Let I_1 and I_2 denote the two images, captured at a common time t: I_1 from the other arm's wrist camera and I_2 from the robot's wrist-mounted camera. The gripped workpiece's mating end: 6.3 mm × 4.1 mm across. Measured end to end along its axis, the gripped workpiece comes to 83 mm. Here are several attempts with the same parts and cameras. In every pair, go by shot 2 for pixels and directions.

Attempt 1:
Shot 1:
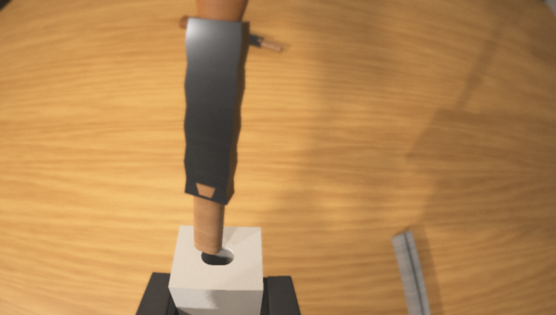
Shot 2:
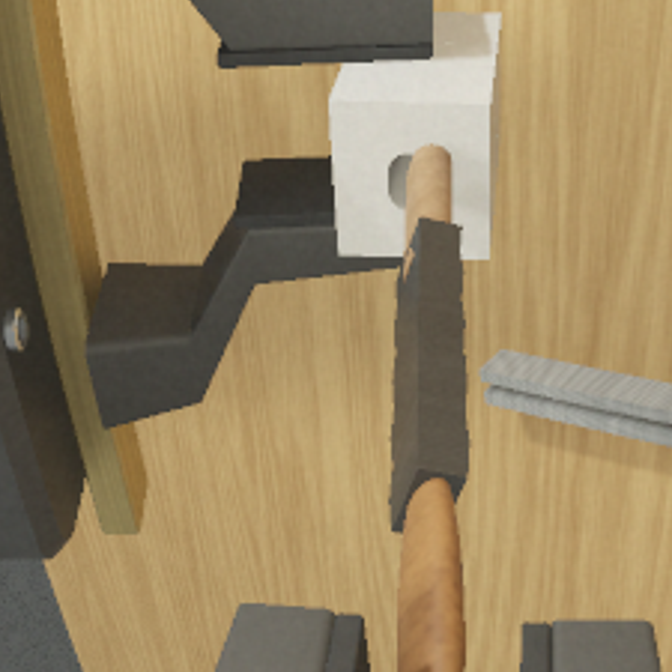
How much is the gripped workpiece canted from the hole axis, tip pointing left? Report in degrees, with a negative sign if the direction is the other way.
6
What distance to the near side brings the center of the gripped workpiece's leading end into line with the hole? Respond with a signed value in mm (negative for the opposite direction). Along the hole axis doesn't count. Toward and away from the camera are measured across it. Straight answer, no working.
-2.6
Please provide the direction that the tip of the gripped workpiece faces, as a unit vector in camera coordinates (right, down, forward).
[-0.09, -0.57, 0.81]
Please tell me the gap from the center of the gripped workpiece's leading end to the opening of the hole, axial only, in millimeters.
0.6 mm

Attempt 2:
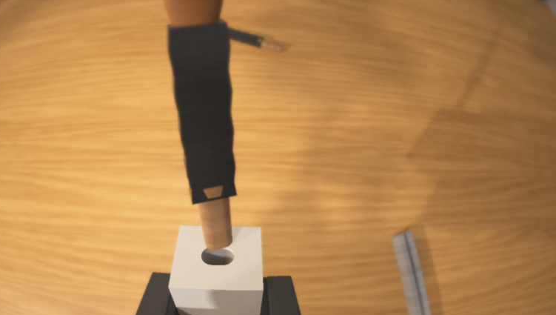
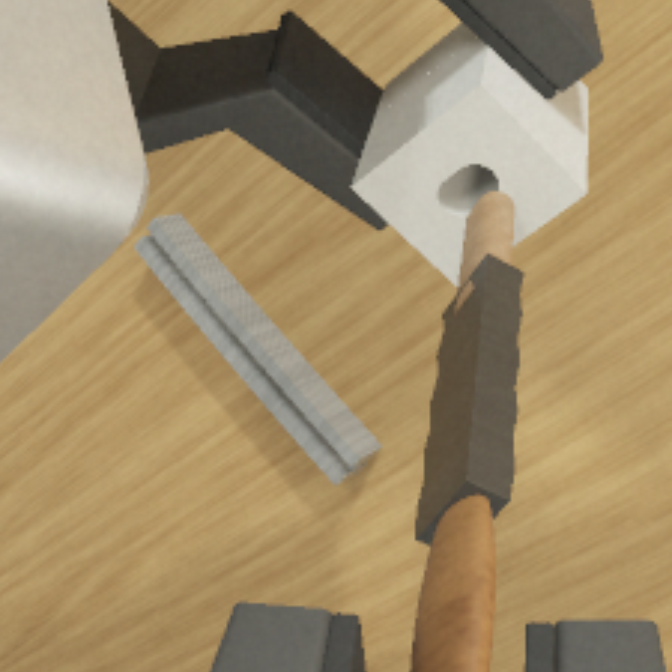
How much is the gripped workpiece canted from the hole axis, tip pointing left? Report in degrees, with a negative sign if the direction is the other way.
1
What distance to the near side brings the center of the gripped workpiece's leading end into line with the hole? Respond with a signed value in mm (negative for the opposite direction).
2.3
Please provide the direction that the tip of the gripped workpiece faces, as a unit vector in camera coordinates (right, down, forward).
[0.00, -0.50, 0.87]
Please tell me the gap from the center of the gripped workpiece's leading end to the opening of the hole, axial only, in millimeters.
0.2 mm

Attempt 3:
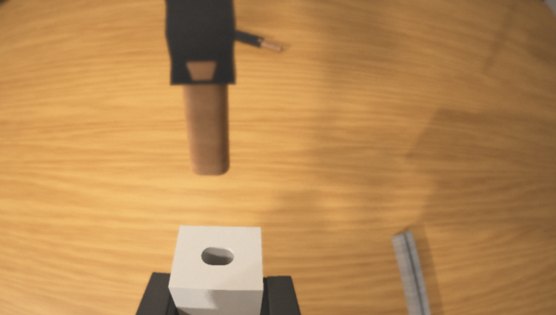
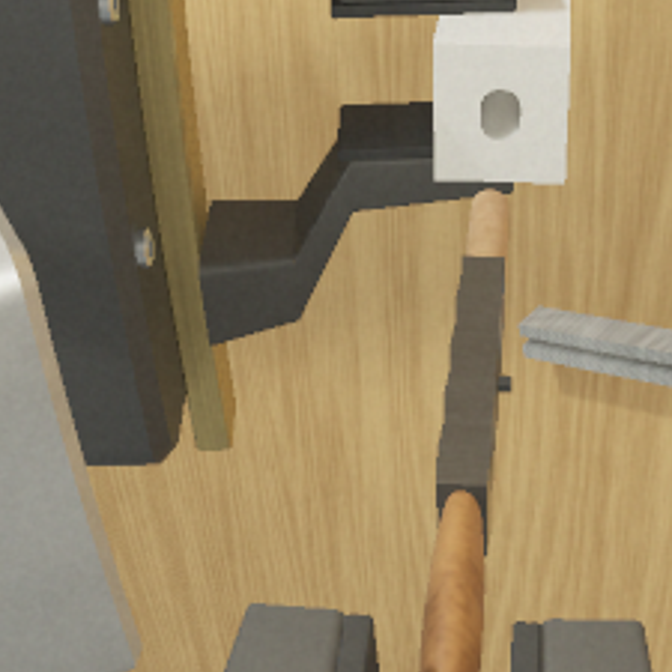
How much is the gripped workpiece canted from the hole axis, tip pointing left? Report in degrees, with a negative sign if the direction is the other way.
0
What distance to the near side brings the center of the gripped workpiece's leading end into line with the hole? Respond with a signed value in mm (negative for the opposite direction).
0.0
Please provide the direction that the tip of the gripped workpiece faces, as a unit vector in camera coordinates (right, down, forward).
[0.00, -0.50, 0.87]
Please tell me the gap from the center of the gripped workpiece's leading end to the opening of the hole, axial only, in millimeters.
23.9 mm

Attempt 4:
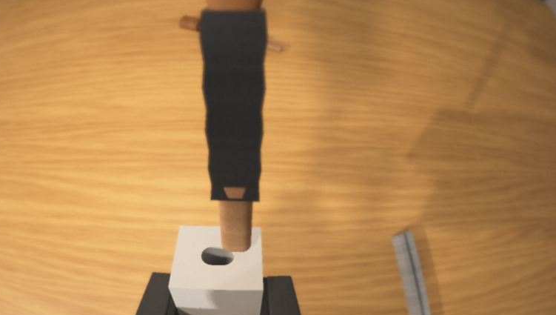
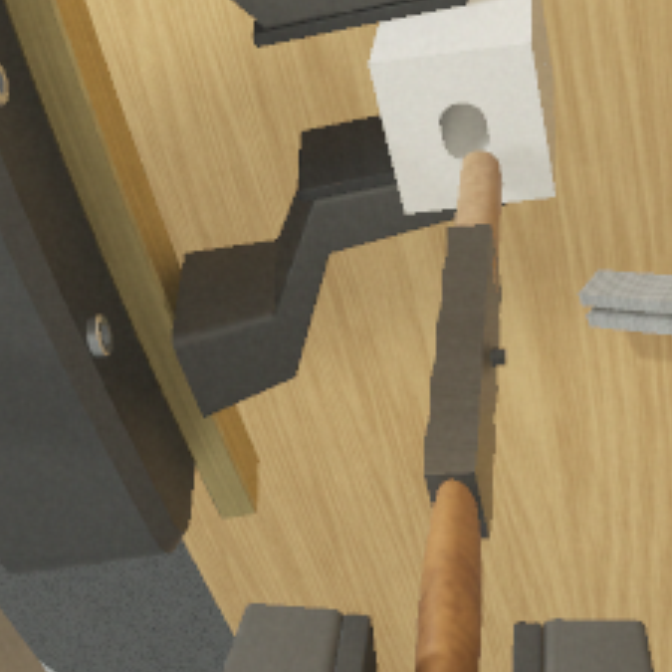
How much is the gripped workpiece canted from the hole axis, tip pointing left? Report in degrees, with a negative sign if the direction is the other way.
0
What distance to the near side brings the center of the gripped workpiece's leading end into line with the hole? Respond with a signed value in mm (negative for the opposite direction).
3.5
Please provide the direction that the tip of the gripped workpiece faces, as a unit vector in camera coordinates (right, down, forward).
[-0.01, -0.56, 0.83]
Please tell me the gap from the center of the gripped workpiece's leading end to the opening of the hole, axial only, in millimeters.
2.4 mm

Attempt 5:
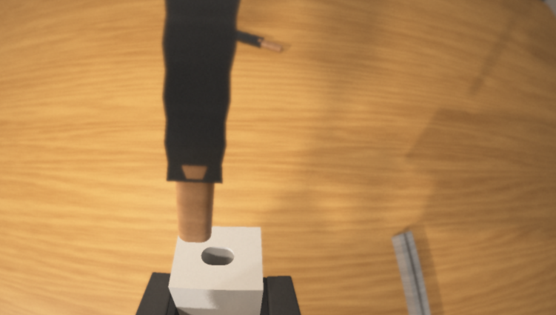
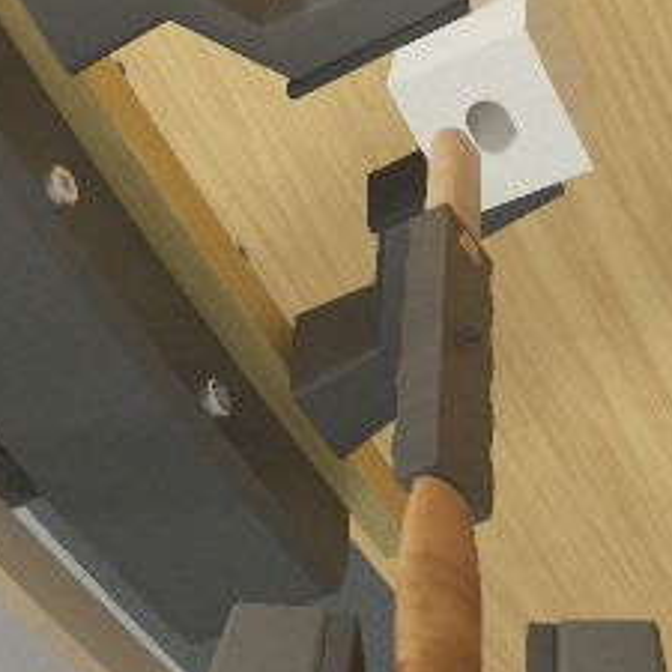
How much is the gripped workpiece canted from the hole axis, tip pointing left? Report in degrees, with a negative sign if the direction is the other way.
3
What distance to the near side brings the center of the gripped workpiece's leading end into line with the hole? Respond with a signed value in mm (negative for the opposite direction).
-2.2
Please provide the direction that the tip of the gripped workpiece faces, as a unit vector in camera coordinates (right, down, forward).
[-0.05, -0.60, 0.80]
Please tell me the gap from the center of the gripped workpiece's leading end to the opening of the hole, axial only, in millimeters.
9.5 mm
